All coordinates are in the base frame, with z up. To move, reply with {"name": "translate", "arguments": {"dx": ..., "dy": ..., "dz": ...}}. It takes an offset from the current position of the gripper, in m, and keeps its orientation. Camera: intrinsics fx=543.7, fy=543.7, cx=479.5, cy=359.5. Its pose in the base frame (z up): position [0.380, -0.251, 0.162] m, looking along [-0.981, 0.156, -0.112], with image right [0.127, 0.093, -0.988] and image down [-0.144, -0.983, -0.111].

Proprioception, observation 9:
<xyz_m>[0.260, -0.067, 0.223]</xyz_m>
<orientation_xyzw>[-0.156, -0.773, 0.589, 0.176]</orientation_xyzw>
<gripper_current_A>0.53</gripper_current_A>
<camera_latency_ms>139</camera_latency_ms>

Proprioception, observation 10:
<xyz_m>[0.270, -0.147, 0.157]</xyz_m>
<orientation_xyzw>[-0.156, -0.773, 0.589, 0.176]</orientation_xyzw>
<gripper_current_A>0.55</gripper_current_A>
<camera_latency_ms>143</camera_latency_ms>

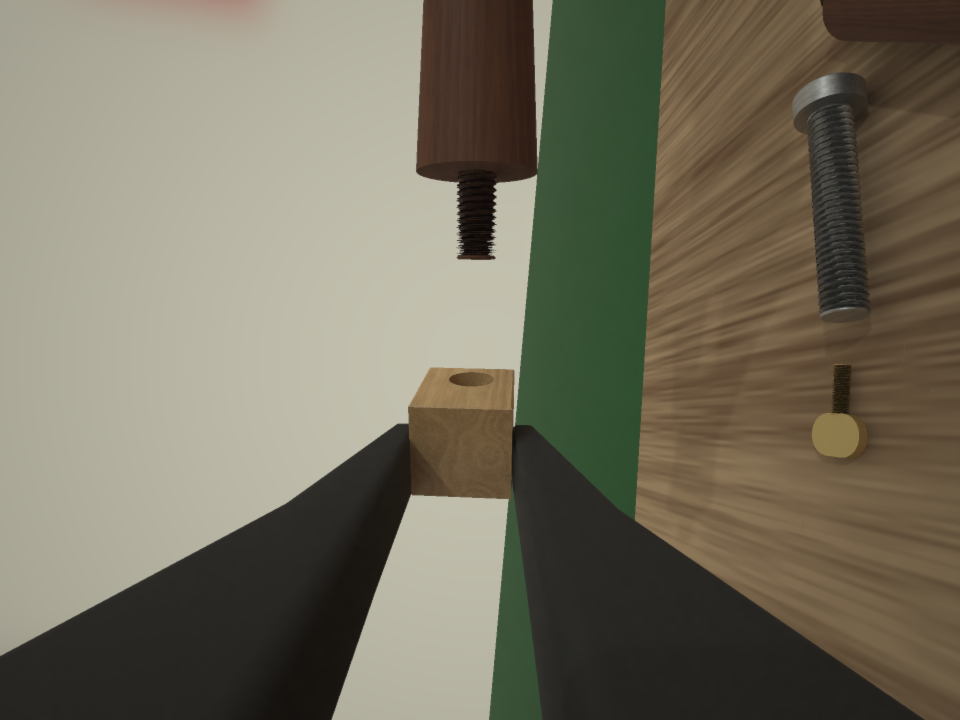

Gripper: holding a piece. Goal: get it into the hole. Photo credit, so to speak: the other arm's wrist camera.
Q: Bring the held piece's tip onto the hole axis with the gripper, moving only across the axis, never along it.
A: {"name": "translate", "arguments": {"dx": 0.003, "dy": -0.001, "dz": 0.001}}
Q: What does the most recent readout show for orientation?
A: [-0.156, -0.773, 0.589, 0.176]
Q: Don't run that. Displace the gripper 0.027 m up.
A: {"name": "translate", "arguments": {"dx": 0.000, "dy": 0.000, "dz": 0.027}}
